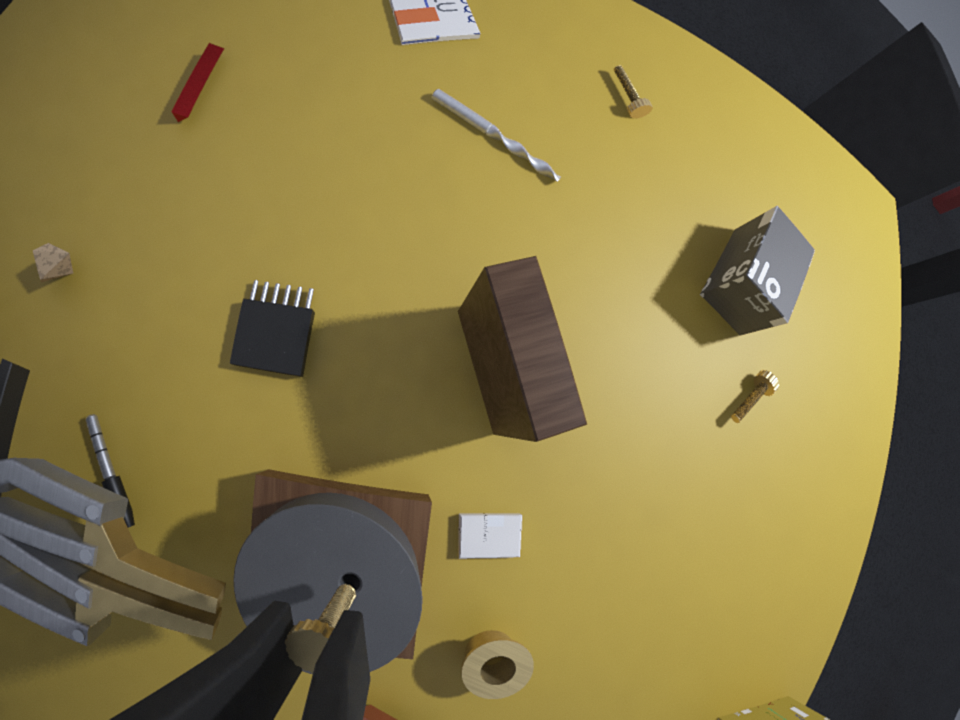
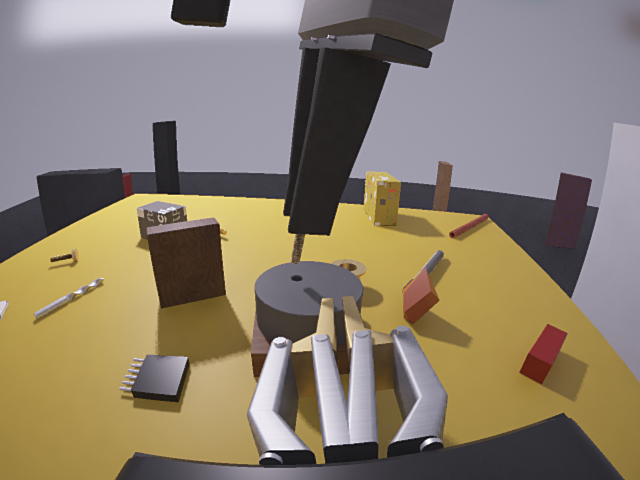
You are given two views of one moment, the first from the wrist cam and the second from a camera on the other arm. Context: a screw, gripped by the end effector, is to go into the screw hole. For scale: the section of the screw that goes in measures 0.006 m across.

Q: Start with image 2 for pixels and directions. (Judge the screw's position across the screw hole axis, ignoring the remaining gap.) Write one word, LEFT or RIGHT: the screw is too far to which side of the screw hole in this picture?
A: LEFT
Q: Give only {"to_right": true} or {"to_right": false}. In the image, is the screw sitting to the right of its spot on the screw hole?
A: {"to_right": false}
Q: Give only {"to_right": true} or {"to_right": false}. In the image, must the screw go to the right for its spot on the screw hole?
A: {"to_right": true}
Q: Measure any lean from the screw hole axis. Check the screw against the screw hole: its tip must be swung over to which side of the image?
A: Right
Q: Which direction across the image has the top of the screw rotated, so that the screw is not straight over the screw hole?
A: Right
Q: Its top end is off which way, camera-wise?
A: Toward the camera.
